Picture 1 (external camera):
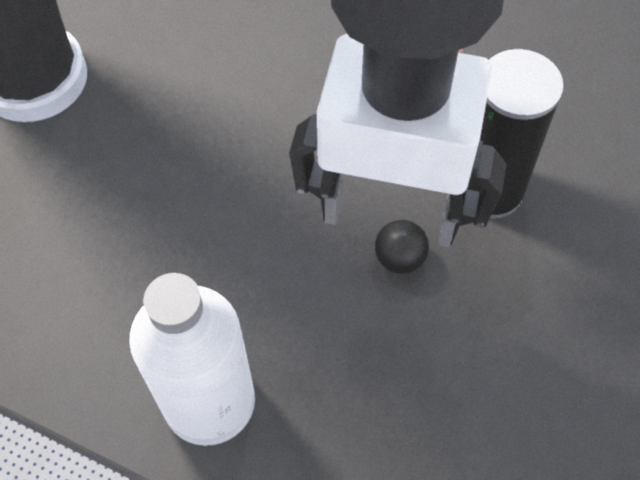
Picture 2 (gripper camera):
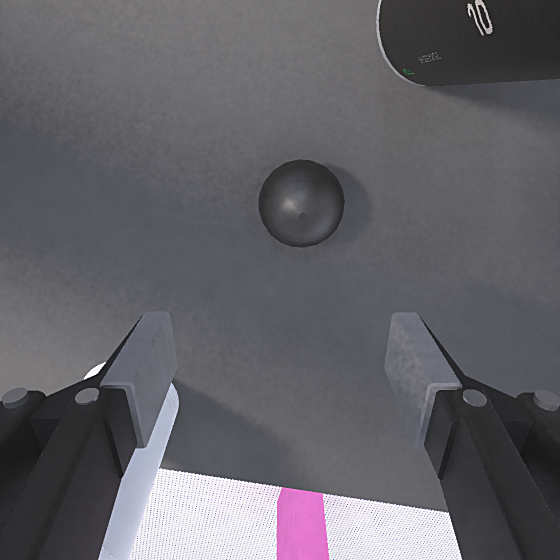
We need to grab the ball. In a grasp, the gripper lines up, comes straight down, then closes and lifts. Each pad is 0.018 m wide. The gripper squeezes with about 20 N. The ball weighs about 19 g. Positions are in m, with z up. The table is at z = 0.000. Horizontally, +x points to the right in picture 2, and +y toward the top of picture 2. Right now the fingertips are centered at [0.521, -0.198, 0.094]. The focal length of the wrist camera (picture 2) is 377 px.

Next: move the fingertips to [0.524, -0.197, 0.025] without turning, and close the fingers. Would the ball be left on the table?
Yes.

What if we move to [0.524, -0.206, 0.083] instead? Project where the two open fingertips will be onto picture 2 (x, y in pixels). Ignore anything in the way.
[195, 341] and [386, 342]

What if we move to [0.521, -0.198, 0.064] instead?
[194, 294] and [367, 295]

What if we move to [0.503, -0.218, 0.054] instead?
[162, 324] and [315, 324]

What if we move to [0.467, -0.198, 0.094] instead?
[0, 339] and [212, 340]

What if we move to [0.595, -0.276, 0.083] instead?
[377, 476] and [531, 477]

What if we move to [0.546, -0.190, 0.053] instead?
[261, 265] and [427, 265]

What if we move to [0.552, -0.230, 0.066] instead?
[276, 366] and [435, 367]
